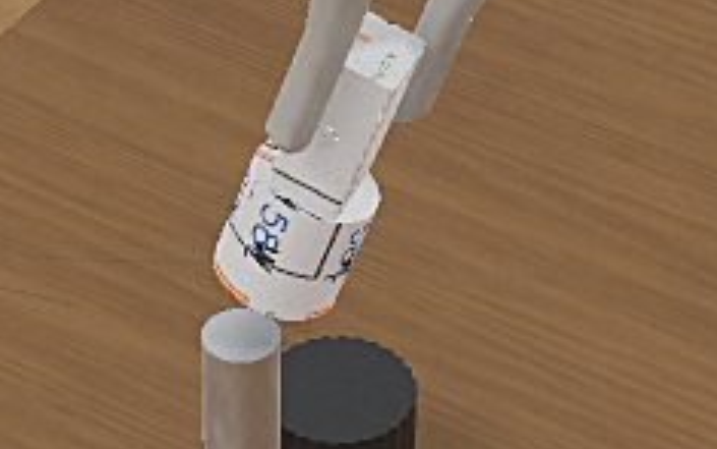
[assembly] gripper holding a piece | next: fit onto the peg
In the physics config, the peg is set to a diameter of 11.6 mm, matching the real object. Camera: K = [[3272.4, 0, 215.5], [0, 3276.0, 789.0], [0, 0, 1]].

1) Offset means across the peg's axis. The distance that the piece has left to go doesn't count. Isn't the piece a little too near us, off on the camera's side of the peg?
No
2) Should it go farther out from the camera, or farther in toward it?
Farther in toward the camera, 4.3 mm.
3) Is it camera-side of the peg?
No.
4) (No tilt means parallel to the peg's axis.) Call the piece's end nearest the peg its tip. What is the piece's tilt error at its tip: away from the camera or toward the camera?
The tip is off by 3° toward the camera.
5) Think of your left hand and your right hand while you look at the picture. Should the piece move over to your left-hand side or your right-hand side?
It should move over to the left-hand side.
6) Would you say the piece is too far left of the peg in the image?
No
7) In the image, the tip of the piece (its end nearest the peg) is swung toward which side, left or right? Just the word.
left
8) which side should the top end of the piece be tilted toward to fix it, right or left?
left
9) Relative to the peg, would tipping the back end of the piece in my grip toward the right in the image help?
No
